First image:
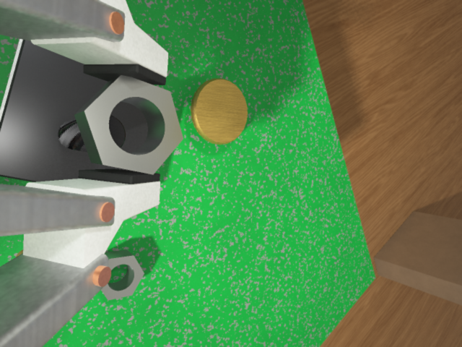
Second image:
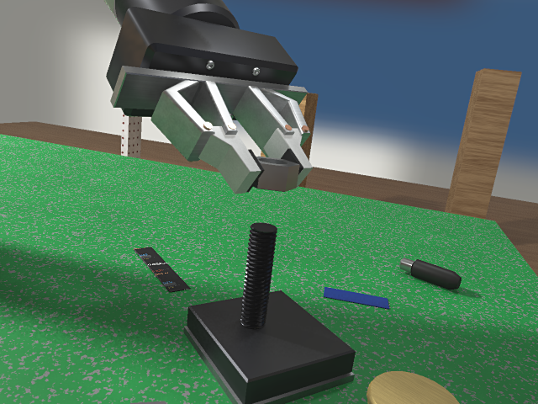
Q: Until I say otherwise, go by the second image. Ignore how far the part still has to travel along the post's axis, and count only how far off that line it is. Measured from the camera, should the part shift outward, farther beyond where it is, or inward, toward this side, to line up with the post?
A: Inward
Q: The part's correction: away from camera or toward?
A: Toward the camera.
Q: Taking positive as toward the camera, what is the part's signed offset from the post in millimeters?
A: -2 mm
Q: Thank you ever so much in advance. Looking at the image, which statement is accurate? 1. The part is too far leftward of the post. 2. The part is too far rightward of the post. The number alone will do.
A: 2
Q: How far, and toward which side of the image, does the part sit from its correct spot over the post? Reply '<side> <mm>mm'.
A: right 1mm
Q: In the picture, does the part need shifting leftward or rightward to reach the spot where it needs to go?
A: It needs shifting leftward.
